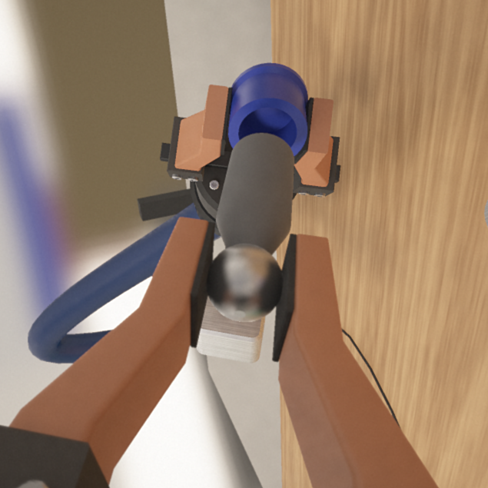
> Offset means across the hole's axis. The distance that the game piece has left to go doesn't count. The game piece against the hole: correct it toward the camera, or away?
away
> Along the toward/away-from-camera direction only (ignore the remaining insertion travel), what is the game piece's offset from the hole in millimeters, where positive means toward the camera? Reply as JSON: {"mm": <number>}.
{"mm": 2.2}
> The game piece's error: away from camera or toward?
Toward the camera.
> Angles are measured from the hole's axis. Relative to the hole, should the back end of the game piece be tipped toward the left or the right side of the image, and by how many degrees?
Toward the right side, 4 degrees
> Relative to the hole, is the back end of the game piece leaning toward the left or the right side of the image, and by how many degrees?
Toward the left side, 4 degrees
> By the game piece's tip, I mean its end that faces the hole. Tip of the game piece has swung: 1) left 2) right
2
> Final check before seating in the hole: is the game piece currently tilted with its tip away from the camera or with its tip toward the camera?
It is tilted with its tip 2° away from the camera.
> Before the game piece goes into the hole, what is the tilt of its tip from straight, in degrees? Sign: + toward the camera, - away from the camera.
-2°
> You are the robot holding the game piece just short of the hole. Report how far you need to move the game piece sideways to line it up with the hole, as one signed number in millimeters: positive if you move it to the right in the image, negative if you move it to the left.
+1.6 mm
